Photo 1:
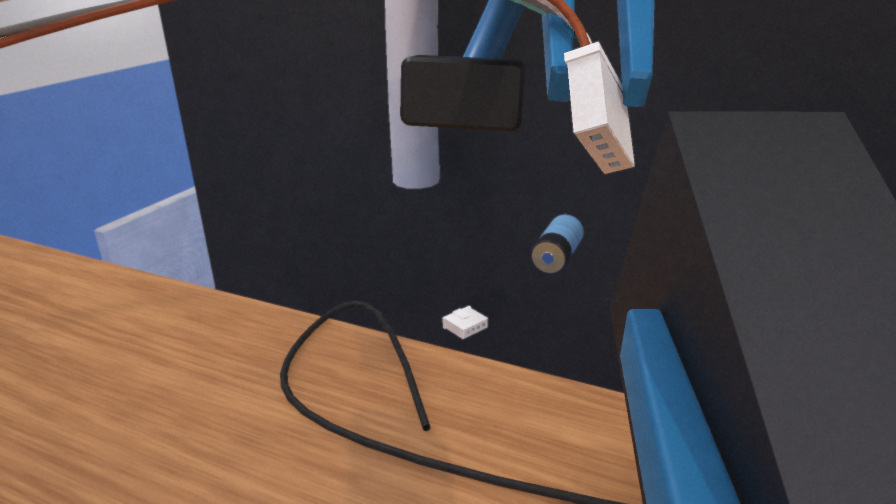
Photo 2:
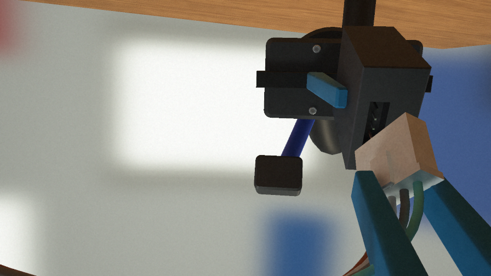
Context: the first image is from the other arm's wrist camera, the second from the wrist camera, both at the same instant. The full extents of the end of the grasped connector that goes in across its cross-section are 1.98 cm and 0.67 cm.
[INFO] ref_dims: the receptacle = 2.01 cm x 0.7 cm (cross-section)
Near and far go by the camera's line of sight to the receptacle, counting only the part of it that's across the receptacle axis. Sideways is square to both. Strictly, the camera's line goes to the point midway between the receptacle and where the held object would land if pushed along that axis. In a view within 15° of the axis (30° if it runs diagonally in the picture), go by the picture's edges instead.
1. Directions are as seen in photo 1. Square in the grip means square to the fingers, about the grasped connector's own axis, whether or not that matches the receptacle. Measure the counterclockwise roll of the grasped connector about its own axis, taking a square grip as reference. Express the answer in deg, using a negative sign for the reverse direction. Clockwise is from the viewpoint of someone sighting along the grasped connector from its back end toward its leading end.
-26
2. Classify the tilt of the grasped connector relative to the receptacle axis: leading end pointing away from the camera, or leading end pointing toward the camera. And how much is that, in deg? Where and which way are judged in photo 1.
18° away
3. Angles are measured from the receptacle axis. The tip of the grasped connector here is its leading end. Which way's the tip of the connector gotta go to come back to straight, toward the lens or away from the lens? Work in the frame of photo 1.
Toward
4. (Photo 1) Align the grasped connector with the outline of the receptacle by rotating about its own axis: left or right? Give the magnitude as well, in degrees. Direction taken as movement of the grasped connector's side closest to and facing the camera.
29° right
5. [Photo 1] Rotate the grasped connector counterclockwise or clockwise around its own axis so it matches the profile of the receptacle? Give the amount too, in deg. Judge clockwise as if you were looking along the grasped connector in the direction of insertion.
29° counterclockwise
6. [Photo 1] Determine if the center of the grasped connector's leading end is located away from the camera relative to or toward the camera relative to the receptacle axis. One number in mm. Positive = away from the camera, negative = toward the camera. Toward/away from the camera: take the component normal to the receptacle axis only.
12
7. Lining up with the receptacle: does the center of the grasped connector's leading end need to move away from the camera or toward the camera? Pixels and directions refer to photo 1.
Toward
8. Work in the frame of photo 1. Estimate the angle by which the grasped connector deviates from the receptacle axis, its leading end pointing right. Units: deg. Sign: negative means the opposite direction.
-5
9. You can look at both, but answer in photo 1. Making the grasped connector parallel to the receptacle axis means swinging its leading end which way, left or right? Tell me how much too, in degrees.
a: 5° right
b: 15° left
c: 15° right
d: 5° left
a
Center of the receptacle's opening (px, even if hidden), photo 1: (687, 218)
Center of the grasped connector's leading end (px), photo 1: (605, 151)
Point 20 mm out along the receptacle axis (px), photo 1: (663, 134)
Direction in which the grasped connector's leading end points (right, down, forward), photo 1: [0.01, 0.93, -0.36]
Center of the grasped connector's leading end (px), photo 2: (387, 136)
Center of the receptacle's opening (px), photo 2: (375, 126)
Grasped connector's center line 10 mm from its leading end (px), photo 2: (392, 166)
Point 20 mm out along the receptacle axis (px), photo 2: (387, 156)
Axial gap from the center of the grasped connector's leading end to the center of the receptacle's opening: 33 mm
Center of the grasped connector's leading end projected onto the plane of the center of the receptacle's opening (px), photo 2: (366, 88)
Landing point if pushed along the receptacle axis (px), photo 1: (631, 277)
